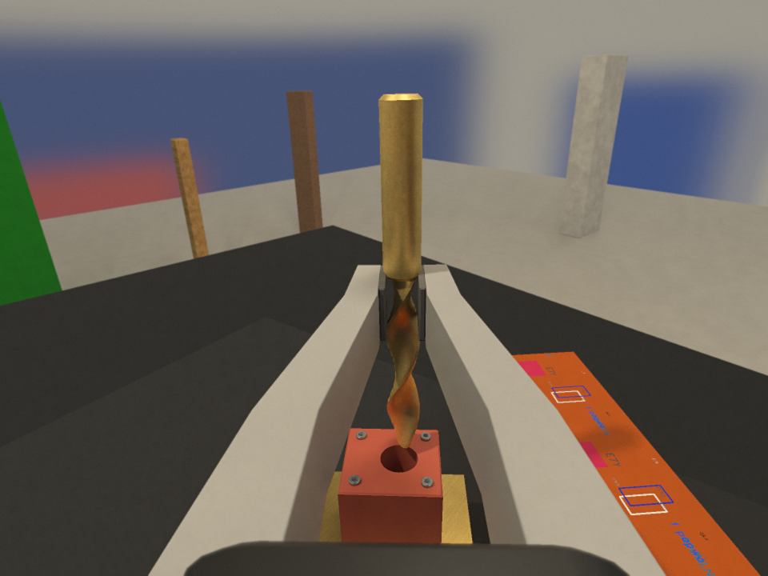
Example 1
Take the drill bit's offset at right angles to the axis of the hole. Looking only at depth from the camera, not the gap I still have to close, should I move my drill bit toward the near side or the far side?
Toward the near side.
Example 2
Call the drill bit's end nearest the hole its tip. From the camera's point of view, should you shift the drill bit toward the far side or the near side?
The near side
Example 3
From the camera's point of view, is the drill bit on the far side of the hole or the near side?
The far side
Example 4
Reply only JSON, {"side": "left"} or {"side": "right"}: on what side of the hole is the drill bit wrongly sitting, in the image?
{"side": "right"}
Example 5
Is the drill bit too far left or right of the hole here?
right
